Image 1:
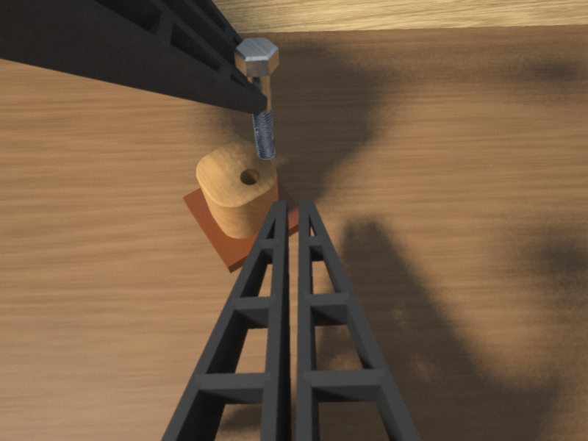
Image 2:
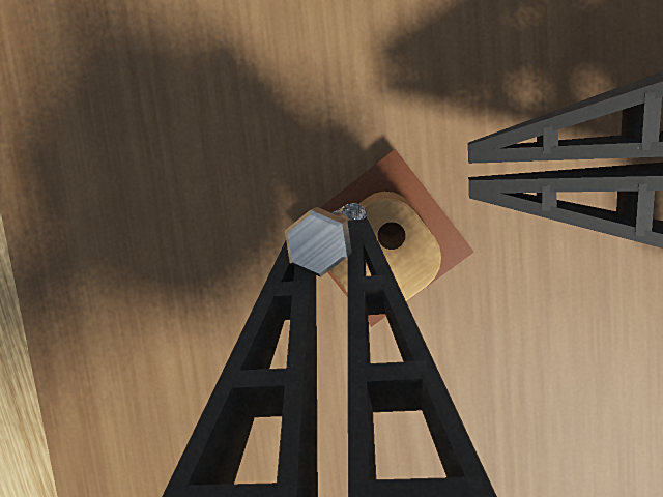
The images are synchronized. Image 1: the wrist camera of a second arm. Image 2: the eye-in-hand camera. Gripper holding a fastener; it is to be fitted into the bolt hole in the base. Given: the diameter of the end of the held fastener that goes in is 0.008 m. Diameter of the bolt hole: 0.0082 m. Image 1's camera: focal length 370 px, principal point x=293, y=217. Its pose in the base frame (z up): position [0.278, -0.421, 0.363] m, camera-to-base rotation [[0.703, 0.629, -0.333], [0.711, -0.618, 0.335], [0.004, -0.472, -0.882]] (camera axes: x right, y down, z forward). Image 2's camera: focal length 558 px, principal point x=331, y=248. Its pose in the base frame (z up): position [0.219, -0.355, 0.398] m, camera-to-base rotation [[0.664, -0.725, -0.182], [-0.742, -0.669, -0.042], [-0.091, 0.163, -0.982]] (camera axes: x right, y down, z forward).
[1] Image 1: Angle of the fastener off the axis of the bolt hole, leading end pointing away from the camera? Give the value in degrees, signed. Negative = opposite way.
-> -7
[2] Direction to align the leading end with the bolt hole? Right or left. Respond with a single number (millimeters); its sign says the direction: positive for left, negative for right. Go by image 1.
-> 8.1
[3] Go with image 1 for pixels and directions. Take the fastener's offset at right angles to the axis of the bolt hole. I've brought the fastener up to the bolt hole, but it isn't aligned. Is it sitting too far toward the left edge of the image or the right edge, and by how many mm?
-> The right edge, 8.1 mm
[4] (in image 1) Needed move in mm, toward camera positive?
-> 9.5 mm
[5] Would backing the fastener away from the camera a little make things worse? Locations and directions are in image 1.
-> Yes
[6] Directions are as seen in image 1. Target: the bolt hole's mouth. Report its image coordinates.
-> x=249, y=176
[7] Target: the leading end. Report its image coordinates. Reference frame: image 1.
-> x=266, y=153
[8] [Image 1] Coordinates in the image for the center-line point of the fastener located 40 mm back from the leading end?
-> x=258, y=68
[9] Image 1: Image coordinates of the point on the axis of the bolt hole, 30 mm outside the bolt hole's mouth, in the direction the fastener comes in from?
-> x=241, y=127
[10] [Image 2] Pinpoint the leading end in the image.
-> x=353, y=216
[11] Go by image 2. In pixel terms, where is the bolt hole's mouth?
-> x=391, y=235
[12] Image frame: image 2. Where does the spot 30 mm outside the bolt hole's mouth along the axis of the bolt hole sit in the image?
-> x=393, y=253
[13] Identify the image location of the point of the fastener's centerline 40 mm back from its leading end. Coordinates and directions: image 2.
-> x=323, y=238
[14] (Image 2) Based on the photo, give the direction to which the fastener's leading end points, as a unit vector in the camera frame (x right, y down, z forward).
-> [0.21, -0.18, 0.96]
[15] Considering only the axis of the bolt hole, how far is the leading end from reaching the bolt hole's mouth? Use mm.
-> 1.8 mm
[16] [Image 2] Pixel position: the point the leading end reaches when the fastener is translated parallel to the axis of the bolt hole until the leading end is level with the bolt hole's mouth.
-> x=354, y=215
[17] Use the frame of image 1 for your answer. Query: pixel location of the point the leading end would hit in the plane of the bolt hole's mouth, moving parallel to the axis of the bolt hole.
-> x=266, y=156
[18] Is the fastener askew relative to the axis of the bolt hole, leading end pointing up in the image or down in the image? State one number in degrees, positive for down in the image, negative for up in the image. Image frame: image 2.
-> -1
